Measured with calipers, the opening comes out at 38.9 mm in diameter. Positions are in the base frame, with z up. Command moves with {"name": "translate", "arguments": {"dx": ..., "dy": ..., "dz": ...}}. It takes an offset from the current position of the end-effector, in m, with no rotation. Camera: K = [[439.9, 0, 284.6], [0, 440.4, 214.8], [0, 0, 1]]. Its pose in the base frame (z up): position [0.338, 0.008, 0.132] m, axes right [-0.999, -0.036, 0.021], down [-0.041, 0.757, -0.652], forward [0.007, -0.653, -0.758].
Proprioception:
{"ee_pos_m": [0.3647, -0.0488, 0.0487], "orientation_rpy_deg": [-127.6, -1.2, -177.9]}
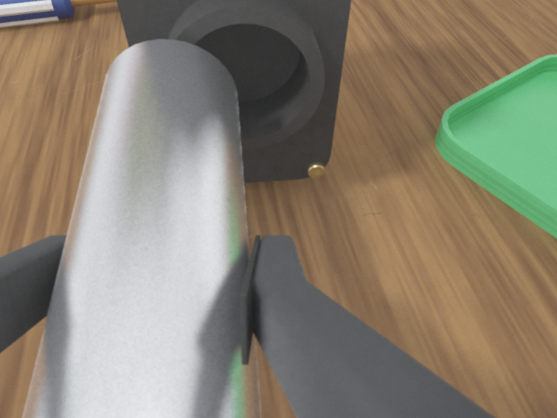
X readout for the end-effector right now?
0.3647 m
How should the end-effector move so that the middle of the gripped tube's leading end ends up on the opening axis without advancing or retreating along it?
{"name": "translate", "arguments": {"dx": -0.0213, "dy": -0.0031, "dz": 0.0017}}
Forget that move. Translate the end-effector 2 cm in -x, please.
{"name": "translate", "arguments": {"dx": -0.0200, "dy": 0.0000, "dz": 0.0000}}
